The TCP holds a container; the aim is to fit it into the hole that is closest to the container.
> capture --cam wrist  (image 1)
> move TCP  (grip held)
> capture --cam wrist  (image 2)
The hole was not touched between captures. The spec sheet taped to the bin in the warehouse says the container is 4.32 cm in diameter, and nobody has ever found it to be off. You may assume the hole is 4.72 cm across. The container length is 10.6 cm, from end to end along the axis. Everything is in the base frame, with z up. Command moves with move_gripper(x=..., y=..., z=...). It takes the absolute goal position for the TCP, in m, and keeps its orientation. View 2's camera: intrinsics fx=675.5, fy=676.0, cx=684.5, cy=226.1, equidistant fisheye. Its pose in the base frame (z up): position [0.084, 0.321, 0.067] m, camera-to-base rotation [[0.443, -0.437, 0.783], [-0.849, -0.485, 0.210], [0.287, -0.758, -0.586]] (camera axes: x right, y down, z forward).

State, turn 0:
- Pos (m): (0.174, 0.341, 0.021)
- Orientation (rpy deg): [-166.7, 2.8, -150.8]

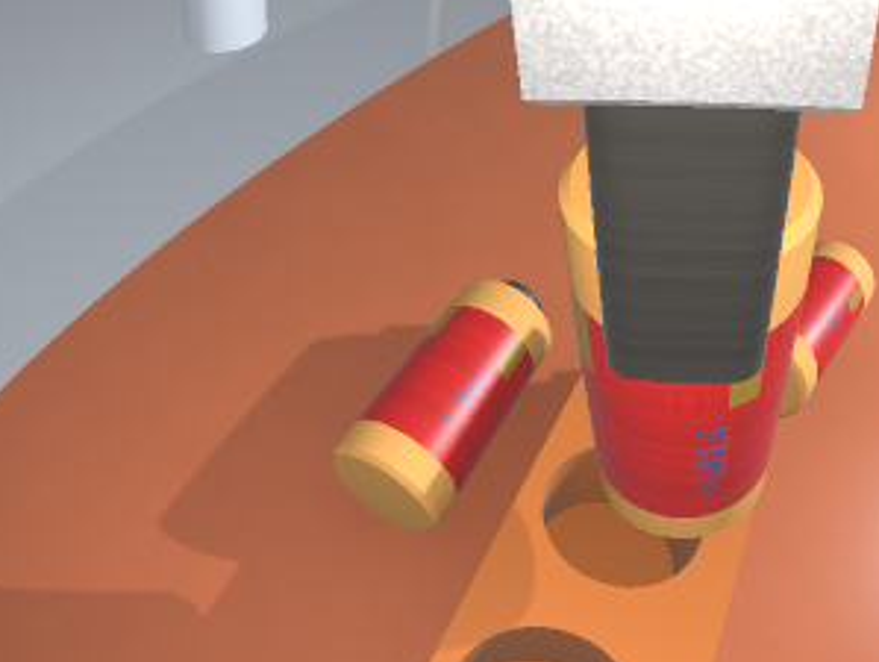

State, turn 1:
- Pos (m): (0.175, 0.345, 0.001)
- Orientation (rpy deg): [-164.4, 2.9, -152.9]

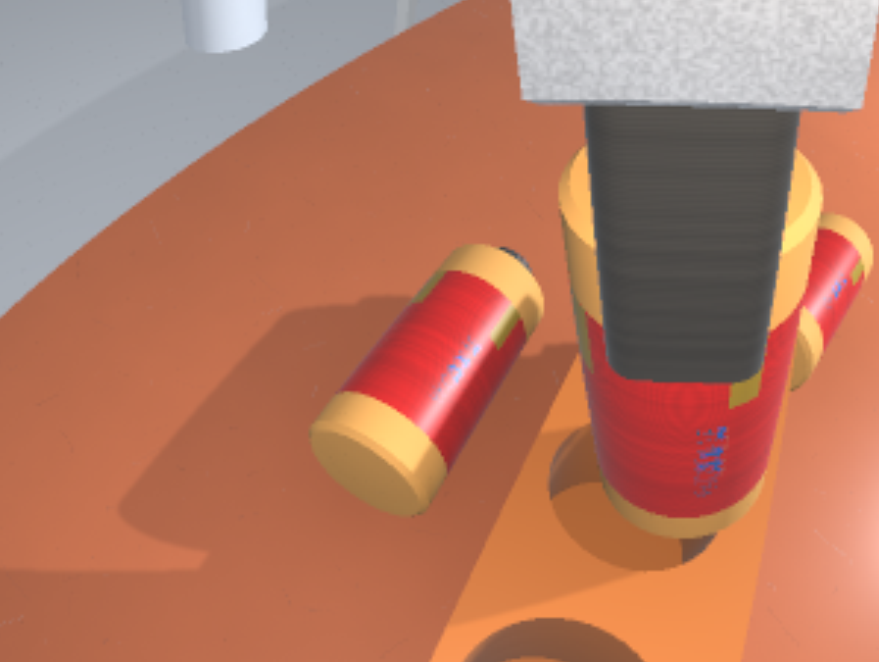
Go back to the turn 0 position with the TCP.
move_gripper(x=0.174, y=0.341, z=0.021)
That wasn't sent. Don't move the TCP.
move_gripper(x=0.175, y=0.345, z=0.001)
